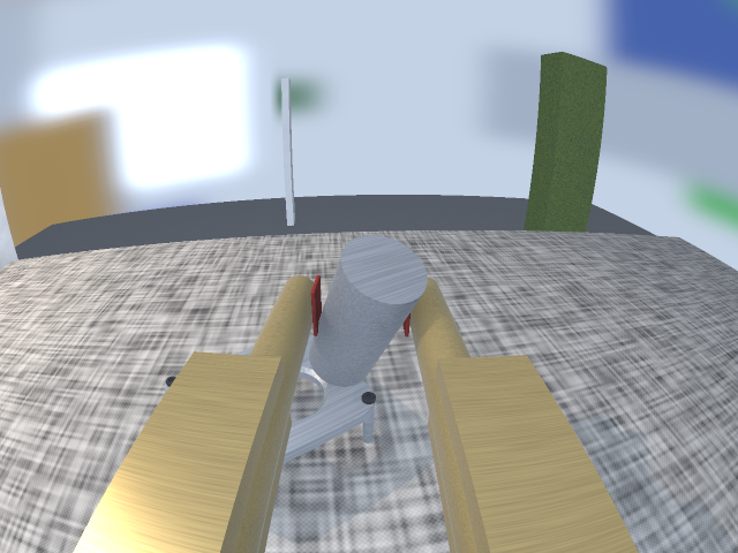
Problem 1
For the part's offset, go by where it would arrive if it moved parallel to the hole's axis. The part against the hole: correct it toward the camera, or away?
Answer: toward the camera

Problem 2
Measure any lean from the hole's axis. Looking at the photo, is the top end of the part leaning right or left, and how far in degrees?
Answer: Right, 12°

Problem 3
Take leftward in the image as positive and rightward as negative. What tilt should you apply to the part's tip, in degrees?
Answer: -12°

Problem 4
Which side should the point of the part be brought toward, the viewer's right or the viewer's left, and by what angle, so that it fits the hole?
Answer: The viewer's right, 12°

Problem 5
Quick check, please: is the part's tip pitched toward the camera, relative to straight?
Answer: No

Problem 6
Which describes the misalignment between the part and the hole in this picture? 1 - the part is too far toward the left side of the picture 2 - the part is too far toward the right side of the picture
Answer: 2

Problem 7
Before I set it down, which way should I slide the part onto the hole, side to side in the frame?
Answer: Left
